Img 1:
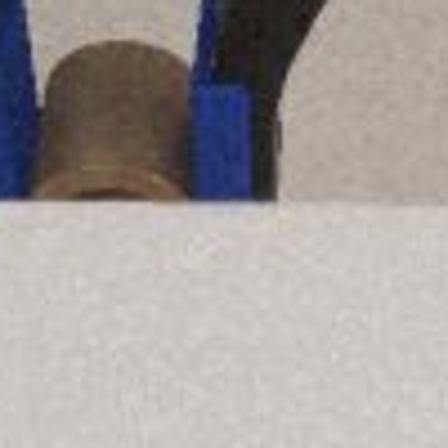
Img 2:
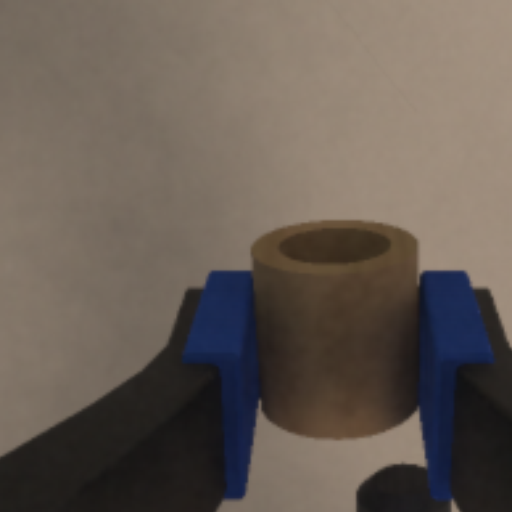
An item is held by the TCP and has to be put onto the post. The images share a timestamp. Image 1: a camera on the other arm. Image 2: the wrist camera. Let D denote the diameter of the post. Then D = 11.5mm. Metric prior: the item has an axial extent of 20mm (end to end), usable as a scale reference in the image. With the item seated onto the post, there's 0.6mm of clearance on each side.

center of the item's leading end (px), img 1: [112, 228]
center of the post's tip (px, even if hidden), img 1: [174, 268]
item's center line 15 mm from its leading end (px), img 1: [123, 130]
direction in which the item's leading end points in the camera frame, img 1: [0.00, 0.74, -0.67]
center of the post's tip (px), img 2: [403, 479]
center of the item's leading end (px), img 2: [340, 402]
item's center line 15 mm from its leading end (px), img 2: [336, 284]
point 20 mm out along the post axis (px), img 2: [402, 324]
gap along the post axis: 8.7 mm
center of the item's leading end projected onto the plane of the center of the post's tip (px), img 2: [342, 466]
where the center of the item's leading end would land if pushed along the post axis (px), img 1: [106, 290]
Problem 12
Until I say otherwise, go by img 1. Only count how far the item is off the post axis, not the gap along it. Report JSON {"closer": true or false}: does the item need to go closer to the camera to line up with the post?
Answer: {"closer": true}
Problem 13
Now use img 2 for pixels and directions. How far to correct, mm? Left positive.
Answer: -7.4 mm
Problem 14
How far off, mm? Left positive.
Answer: 7.4 mm
